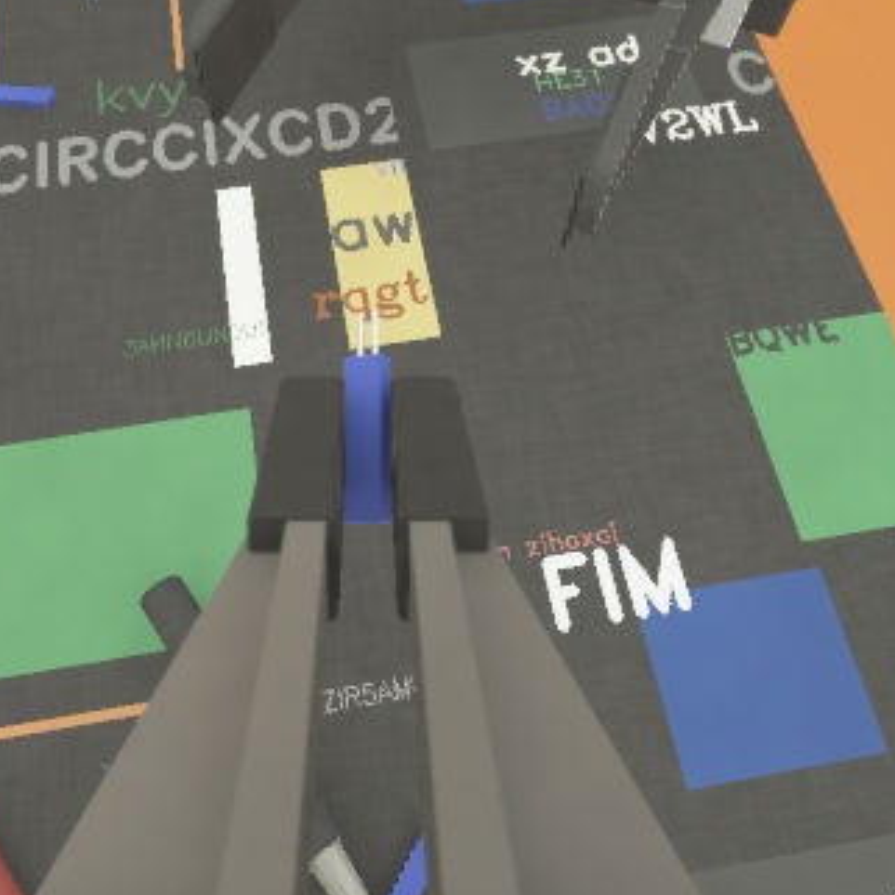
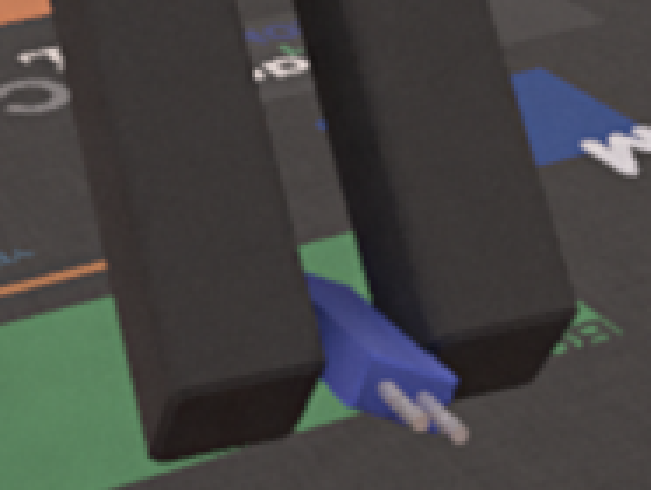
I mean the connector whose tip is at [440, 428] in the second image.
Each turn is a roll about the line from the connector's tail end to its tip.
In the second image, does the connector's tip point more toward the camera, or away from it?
Toward
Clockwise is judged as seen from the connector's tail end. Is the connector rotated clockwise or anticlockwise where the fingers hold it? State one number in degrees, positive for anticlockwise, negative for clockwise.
28.4
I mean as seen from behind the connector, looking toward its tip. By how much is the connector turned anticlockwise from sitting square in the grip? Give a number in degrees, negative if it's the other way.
28.4
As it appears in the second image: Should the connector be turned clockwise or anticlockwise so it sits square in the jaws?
Anticlockwise
